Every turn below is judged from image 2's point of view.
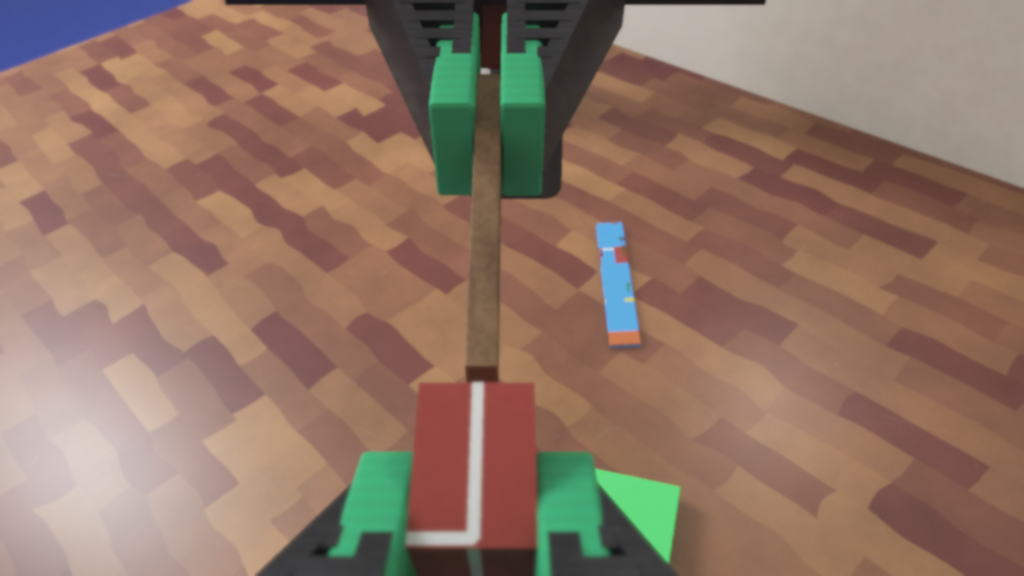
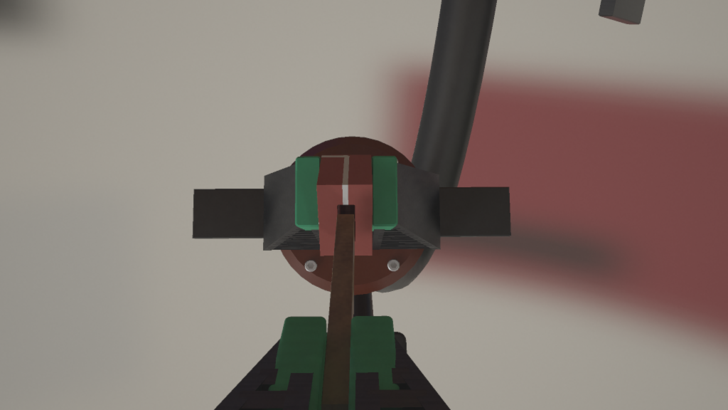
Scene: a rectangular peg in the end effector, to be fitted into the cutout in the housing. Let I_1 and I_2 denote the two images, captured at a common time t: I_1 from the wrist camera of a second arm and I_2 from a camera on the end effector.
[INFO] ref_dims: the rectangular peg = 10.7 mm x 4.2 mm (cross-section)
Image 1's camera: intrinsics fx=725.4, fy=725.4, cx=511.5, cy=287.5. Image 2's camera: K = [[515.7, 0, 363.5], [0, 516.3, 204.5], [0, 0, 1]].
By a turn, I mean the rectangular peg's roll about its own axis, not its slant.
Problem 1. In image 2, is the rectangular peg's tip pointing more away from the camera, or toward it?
Away
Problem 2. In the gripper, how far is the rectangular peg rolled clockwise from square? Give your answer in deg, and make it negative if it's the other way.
0
